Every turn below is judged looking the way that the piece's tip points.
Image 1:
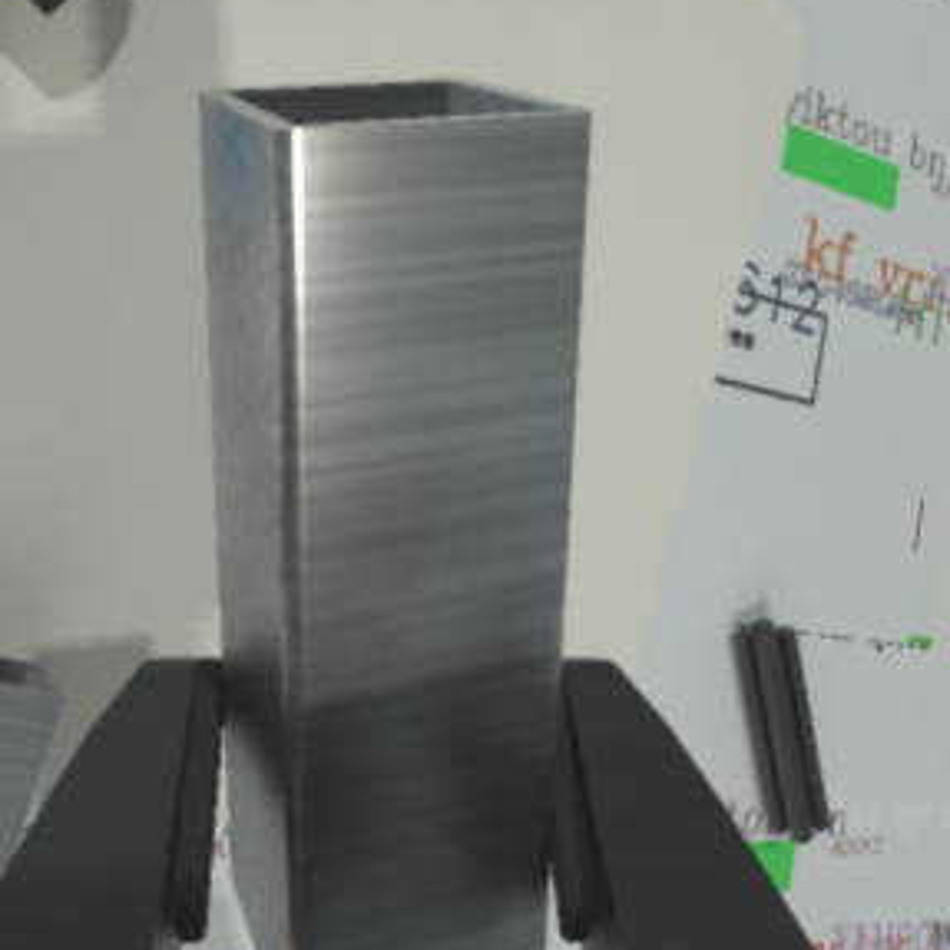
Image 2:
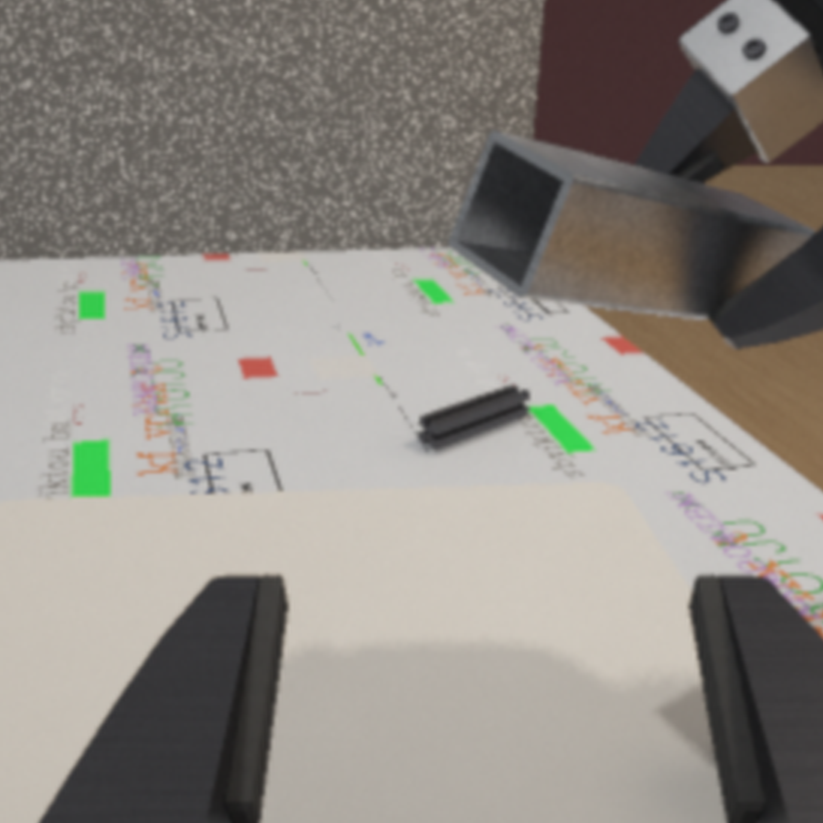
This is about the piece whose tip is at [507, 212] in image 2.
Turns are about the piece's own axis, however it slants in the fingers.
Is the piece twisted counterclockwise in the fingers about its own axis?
No
